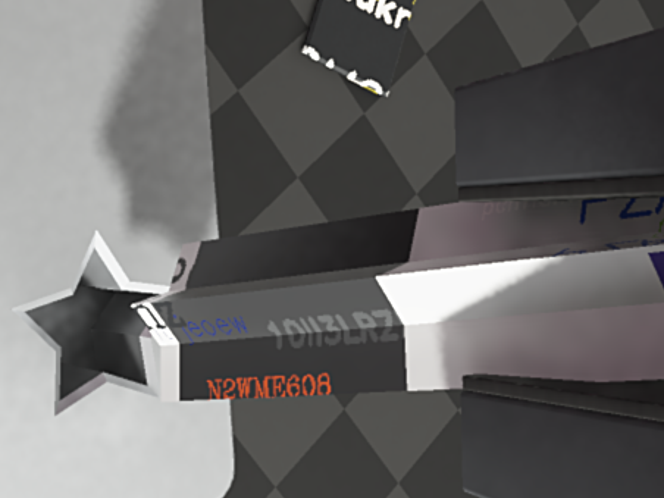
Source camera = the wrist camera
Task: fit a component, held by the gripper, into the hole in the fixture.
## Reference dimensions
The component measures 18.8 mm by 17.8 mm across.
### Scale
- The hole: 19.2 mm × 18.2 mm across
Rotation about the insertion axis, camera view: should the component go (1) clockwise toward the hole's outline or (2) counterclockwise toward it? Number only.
2
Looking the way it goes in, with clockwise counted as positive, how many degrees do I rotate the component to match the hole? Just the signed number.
-4
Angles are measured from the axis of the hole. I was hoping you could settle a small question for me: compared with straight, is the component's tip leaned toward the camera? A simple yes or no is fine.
Yes
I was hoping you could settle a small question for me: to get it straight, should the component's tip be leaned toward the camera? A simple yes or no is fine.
No
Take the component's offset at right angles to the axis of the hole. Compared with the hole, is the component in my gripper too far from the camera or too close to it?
It's too far from the camera.
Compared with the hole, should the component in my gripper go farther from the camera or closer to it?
It should go closer to the camera.
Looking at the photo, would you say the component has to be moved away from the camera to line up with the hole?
No
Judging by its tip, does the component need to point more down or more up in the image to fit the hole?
up
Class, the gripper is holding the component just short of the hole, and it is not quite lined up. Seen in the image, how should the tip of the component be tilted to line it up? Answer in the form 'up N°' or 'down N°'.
up 10°
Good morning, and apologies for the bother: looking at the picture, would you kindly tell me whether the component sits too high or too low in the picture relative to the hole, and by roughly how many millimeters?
Too high, by 1 mm
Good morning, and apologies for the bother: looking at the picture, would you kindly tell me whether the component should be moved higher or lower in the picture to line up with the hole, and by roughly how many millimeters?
Lower, by 1 mm
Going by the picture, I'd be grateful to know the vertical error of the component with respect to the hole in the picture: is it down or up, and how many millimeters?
Up, 1 mm
